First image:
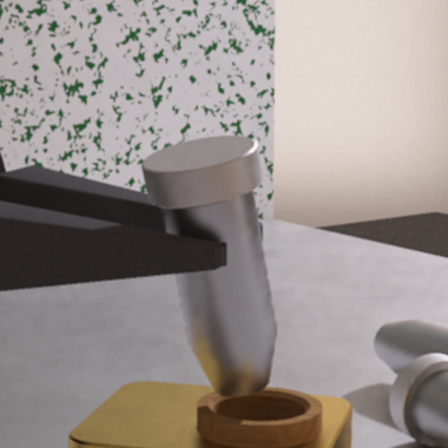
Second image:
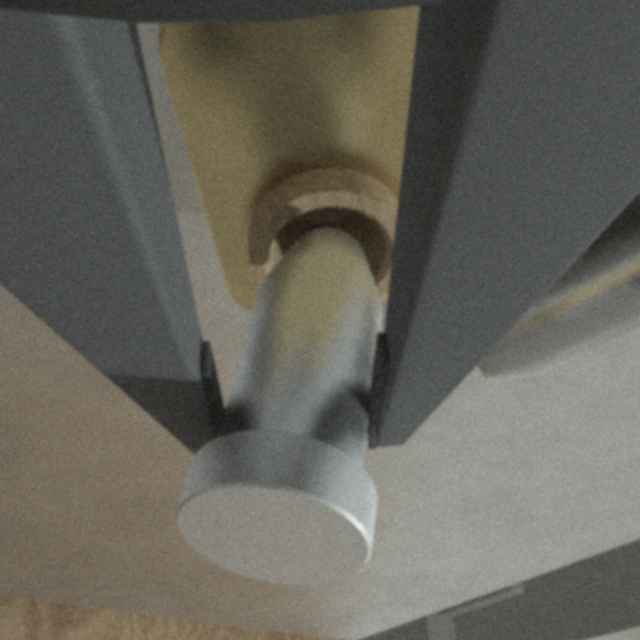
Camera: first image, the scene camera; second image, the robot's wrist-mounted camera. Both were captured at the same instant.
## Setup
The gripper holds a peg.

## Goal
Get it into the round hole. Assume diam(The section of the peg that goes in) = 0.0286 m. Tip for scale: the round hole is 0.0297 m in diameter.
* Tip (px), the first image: [241, 383]
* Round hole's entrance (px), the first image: [259, 404]
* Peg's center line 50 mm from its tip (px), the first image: [214, 238]
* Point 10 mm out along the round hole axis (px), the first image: [259, 375]
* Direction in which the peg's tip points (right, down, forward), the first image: [0.20, 0.92, 0.34]
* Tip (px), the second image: [328, 262]
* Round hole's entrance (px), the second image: [328, 260]
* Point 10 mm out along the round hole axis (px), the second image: [330, 290]
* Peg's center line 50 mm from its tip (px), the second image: [296, 422]
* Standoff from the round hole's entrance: 6.5 mm
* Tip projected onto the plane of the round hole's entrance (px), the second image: [326, 242]
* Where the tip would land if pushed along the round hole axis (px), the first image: [241, 403]
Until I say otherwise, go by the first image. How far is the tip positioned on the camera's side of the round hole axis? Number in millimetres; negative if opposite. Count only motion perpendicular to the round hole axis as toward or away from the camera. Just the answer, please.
-1.4
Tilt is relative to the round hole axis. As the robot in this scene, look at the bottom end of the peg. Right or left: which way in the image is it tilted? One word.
right
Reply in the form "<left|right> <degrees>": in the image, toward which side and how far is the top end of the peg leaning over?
left 10
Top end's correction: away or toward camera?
away
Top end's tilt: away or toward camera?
toward
